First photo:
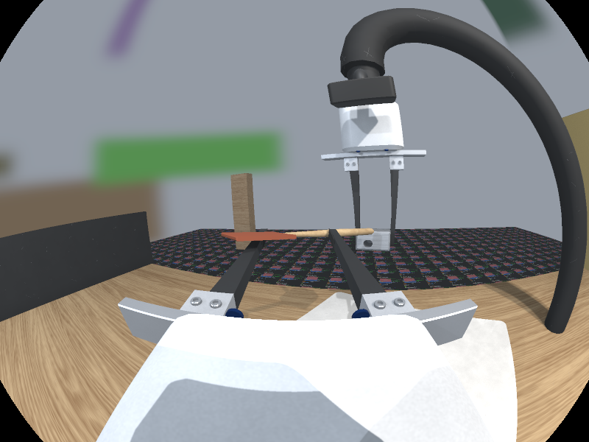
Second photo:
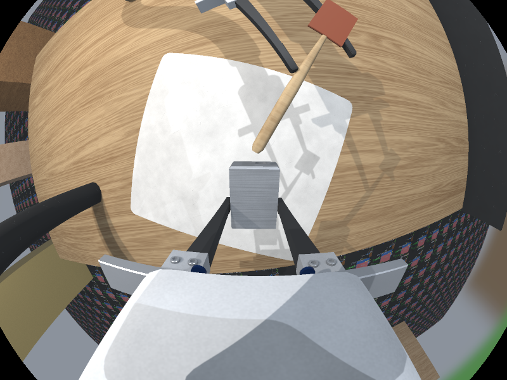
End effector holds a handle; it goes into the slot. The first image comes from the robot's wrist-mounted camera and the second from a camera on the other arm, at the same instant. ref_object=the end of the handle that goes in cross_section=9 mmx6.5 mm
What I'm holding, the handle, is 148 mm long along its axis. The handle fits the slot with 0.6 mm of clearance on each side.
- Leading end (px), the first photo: (371, 231)
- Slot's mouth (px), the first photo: (367, 243)
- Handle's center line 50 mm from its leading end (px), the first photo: (340, 232)
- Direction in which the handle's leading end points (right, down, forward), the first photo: [0.81, 0.01, 0.59]
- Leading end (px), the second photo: (255, 151)
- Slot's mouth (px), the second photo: (261, 162)
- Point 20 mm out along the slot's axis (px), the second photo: (261, 138)
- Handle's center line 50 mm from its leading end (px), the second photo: (289, 92)
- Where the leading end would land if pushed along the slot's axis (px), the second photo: (255, 167)
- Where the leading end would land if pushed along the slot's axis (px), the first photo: (372, 230)

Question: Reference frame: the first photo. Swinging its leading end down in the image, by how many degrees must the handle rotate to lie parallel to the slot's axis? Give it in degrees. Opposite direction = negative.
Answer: -1

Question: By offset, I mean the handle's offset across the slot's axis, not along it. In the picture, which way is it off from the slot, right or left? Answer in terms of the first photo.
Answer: right

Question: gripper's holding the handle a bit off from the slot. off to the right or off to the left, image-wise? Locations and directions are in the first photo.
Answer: to the right

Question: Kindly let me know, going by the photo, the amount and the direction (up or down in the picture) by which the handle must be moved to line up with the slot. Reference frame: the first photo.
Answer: Down, 14.5 mm

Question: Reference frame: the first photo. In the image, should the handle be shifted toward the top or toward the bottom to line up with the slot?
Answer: Toward the bottom

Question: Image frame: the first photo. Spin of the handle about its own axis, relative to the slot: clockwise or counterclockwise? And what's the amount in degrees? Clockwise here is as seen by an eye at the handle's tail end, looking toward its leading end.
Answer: Hard to tell from this view: probably between 10° clockwise and 19° counterclockwise. A closer look or another angle would help.

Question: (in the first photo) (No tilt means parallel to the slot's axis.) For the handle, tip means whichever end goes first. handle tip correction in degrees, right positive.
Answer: -28

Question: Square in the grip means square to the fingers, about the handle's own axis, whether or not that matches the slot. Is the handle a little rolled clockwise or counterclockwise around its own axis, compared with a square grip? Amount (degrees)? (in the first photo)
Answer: Can't tell exactly from this view: somewhere between 23° clockwise and 6° counterclockwise. I'd look again from closer, or from another side.

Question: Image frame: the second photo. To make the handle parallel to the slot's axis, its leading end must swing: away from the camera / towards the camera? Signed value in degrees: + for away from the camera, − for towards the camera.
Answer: -1
